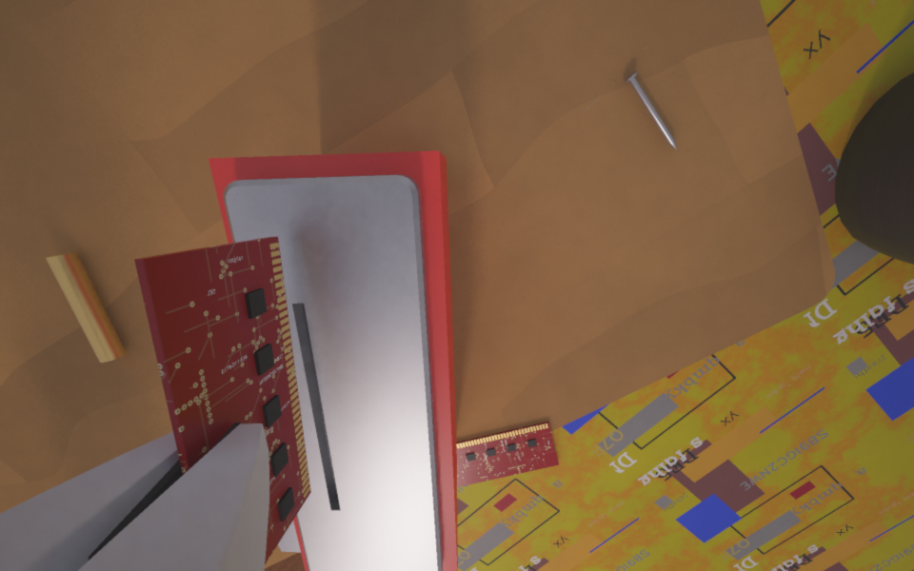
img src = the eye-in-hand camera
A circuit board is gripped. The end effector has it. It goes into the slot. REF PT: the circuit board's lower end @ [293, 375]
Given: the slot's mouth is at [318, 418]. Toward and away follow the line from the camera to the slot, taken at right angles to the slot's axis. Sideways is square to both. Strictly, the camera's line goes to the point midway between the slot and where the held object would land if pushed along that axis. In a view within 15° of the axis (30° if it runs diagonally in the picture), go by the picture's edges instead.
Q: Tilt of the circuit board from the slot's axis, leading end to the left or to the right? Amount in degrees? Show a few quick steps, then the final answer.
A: Leading end at [293, 375]
30 mm back along its center line: [211, 446]
If it were straight, that would be at [230, 457]
The difference has a component of 22.3 px to the left
At about 5.19 px/mm, that's 22.3 / 5.19 = 4.3 mm
Its back end leans asin(4.3 / 30) = 8° that way, so its leading end points to the right
Final answer: 8° right

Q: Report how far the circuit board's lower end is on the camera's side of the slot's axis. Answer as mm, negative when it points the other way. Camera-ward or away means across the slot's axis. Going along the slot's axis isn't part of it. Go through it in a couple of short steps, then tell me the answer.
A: Leading end at [293, 375], slot at [318, 418]
Gap along the axis ≈ 9.0 mm
Pushed straight in, it lands at [306, 359]
Its miss has a component of 46.5 px nearer to the camera
Scale that way ≈ 2.68 px/mm
Offset = 46.5 / 2.68 = 17.4 mm
Final answer: 17.4

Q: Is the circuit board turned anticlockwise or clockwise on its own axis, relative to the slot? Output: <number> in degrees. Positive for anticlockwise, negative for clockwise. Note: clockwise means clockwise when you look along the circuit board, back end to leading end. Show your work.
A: Across its leading end, its midline runs from [276, 242] to [308, 486]
Matched to the slot, that would run from [274, 242] to [309, 486]
So it's rolled about 1° clockwise
Final answer: -1

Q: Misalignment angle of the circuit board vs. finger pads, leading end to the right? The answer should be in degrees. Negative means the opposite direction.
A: 7

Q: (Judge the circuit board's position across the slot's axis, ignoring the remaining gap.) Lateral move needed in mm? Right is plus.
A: 13.1 mm

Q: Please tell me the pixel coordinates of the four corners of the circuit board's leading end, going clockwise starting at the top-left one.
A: [273, 242], [279, 242], [310, 486], [305, 486]

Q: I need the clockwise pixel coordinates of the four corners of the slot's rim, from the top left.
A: [292, 303], [303, 303], [340, 510], [331, 510]

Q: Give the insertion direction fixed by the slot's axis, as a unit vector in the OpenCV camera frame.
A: [-0.01, -0.31, 0.95]

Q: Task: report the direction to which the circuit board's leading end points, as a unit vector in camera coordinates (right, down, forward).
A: [0.11, -0.23, 0.97]
